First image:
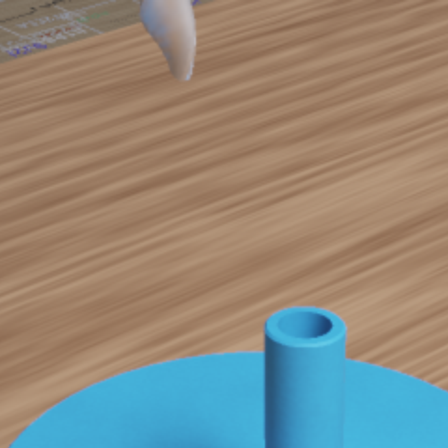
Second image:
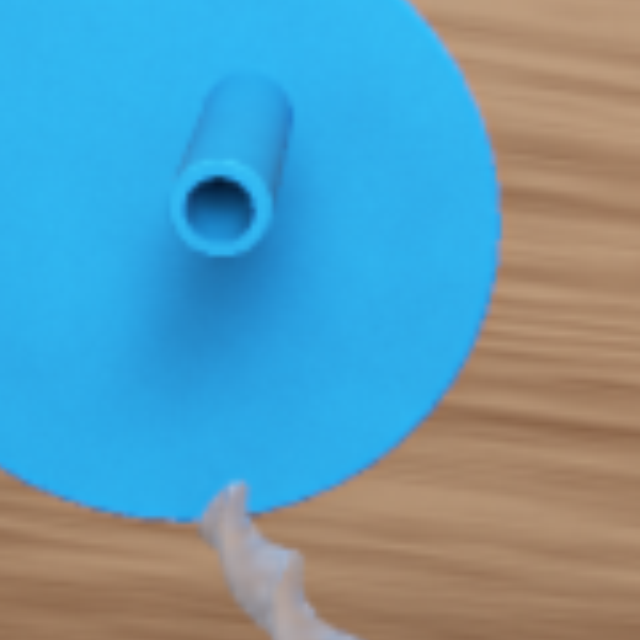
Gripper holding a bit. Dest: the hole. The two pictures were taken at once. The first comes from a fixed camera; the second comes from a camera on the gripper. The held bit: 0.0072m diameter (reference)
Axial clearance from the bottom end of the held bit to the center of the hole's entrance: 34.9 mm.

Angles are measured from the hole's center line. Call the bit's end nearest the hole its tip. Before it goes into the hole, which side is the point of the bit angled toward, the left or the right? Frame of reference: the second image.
It's angled toward the left.

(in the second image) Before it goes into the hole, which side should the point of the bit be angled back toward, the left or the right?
It should be angled back toward the right.

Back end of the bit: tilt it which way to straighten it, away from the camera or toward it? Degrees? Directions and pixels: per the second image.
Away from the camera, 9°

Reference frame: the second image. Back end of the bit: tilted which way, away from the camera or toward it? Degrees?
Toward the camera, 9°

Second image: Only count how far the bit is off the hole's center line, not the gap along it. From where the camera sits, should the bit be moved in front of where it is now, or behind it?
in front
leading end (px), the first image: (180, 65)
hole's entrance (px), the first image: (305, 324)
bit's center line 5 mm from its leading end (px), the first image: (172, 36)
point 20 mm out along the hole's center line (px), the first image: (306, 197)
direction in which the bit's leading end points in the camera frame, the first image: [0.09, 0.60, 0.80]
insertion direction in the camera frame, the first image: [-0.06, 0.82, 0.56]
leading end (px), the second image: (223, 510)
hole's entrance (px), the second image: (219, 210)
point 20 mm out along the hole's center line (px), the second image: (200, 271)
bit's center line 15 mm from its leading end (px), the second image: (265, 573)
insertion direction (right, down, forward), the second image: [-0.01, -0.37, 0.93]
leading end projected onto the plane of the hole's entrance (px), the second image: (251, 370)
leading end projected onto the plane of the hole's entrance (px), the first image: (187, 291)
